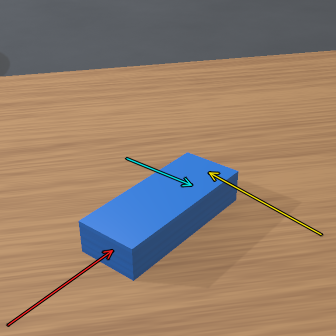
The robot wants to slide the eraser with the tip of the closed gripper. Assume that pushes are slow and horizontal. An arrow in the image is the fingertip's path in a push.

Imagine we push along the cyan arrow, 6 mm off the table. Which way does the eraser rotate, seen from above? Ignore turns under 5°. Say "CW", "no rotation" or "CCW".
CW
